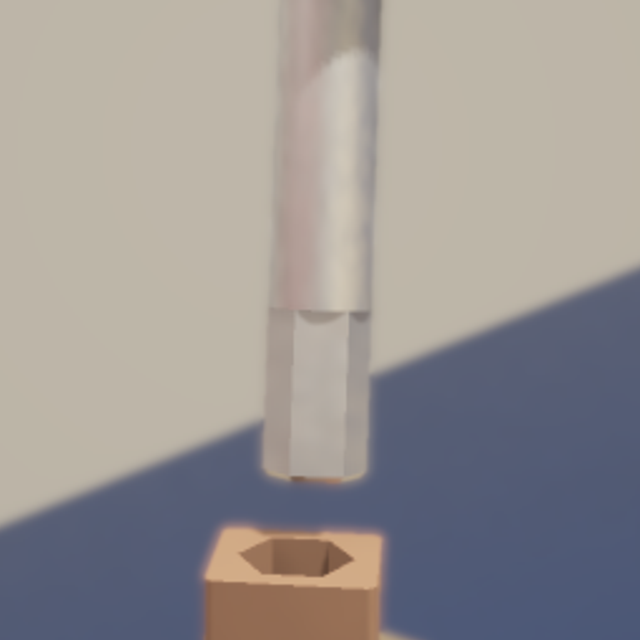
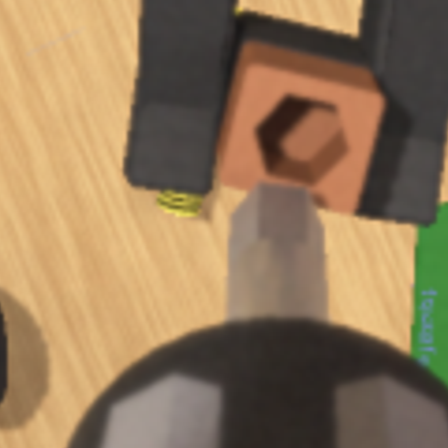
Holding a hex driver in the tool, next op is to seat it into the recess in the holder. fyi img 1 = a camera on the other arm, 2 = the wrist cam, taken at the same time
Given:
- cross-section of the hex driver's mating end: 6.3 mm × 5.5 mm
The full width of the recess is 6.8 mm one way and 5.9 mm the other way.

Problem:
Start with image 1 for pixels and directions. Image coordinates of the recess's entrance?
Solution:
(296, 556)

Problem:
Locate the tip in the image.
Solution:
(314, 476)

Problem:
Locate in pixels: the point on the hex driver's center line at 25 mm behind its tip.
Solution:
(328, 58)

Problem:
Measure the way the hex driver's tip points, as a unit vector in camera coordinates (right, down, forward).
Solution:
[-0.04, 1.00, -0.05]

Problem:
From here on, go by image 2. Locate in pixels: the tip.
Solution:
(277, 219)

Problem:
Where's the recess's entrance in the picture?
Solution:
(301, 140)

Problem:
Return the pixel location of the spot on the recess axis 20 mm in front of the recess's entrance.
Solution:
(319, 213)

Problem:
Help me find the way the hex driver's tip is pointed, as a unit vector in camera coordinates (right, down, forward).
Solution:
[-0.01, -0.28, 0.96]

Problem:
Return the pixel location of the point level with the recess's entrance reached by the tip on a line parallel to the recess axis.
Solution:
(275, 208)

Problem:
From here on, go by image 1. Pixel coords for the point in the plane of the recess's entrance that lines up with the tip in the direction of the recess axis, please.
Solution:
(313, 527)

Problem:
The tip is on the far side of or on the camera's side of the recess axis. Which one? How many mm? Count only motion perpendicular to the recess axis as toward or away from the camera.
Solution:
Far side, 4.9 mm

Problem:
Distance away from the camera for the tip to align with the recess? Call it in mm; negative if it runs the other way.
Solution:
-4.9

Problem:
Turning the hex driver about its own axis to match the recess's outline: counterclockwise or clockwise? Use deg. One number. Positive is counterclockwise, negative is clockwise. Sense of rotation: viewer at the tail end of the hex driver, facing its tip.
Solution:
-7

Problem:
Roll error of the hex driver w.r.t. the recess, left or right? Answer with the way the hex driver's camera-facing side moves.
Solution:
Right

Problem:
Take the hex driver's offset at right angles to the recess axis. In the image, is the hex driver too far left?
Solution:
No

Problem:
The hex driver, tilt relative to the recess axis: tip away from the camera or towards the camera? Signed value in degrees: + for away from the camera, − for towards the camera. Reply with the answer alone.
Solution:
-9

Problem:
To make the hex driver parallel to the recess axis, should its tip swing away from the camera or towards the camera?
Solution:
Away

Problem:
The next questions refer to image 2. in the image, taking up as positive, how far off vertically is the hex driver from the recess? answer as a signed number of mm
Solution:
-4.7 mm

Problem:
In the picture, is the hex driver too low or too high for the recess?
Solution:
It's too low in the picture.
